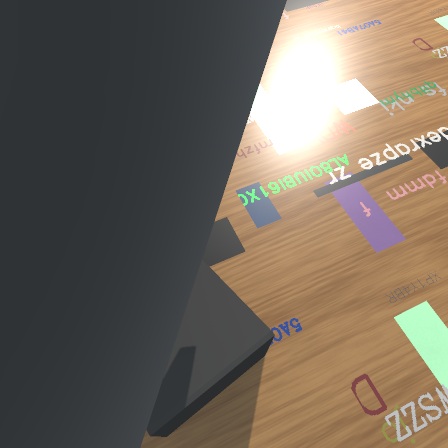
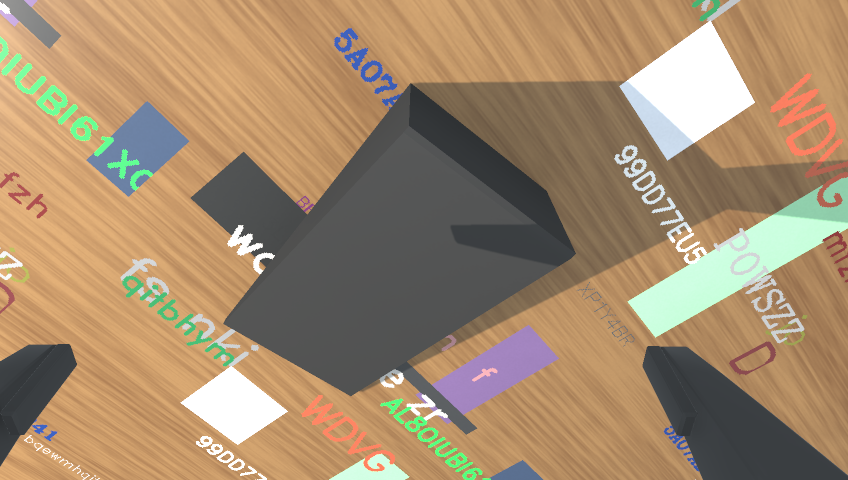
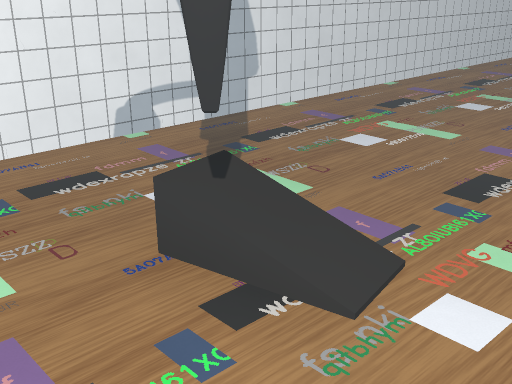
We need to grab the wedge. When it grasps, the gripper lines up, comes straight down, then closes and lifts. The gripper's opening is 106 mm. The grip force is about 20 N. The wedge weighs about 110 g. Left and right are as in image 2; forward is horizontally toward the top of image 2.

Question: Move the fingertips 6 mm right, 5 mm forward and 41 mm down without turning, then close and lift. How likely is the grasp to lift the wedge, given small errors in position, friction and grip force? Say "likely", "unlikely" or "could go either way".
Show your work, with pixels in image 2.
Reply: Open fingertips: [180, 228] and [617, 230]
Their height above the table: 44 mm
Way in: clear.
Between the pads: nothing. They close 4 mm short of it.
Answer: unlikely

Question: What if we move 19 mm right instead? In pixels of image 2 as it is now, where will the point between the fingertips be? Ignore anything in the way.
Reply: [460, 353]

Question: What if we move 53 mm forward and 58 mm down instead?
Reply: [370, 10]
